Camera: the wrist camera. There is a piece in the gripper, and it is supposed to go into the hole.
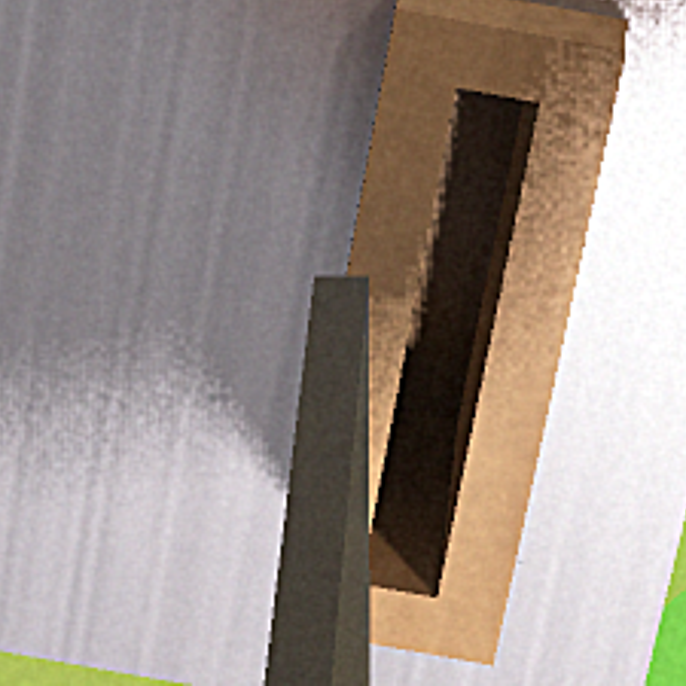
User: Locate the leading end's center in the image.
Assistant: (343, 508)

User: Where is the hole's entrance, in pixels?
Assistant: (446, 352)

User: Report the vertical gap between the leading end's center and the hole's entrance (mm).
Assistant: 8 mm

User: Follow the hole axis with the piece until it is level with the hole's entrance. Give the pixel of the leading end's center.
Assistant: (364, 389)

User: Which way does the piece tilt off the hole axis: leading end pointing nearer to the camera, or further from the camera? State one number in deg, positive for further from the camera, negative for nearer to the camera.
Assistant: -6

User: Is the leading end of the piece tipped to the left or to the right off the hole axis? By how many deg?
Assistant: Left, 3 degrees

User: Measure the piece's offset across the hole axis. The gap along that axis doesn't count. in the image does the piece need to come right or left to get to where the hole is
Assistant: right

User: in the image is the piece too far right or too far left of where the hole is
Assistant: too far left

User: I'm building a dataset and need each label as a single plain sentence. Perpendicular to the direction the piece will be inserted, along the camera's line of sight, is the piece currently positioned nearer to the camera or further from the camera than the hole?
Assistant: It is positioned further from the camera.

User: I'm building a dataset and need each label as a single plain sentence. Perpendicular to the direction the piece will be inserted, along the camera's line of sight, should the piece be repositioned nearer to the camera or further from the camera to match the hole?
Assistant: It should be repositioned nearer to the camera.

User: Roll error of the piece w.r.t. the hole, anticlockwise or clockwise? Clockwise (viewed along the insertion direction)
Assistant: Anticlockwise
